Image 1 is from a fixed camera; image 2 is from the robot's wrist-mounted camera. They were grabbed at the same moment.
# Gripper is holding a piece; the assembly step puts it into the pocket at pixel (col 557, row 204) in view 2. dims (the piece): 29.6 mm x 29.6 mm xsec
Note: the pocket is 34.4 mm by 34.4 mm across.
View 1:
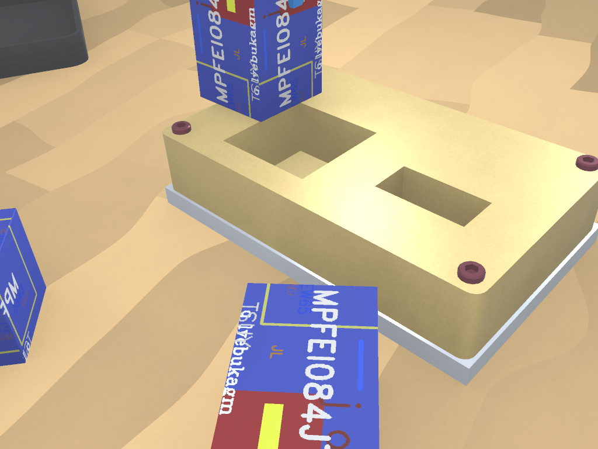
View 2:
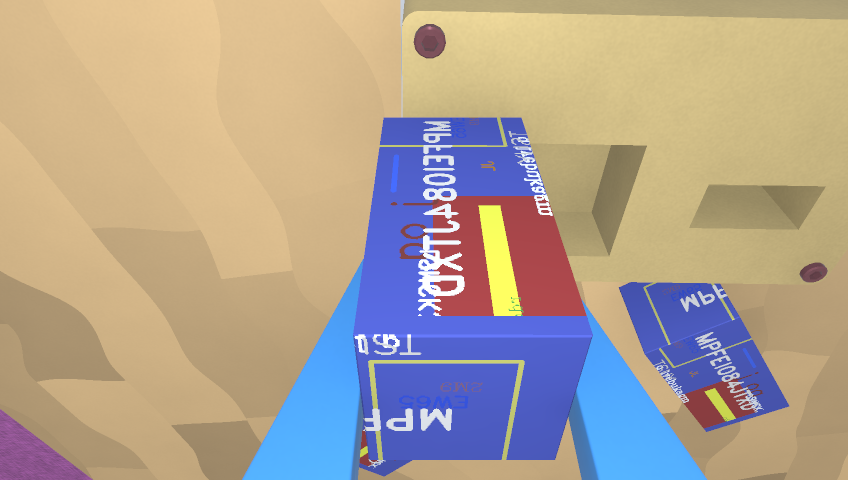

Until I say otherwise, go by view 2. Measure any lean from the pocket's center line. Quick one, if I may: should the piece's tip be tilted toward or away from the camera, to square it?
Toward
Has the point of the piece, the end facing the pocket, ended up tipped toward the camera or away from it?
Away from it
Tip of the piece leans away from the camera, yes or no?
Yes
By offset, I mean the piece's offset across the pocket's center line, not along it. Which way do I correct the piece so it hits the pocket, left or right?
right
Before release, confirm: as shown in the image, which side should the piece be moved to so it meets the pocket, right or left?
Right
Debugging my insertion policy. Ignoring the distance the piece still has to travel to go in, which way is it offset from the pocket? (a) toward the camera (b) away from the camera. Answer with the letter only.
a
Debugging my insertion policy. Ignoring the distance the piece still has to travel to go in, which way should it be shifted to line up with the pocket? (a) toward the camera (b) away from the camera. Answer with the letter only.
b
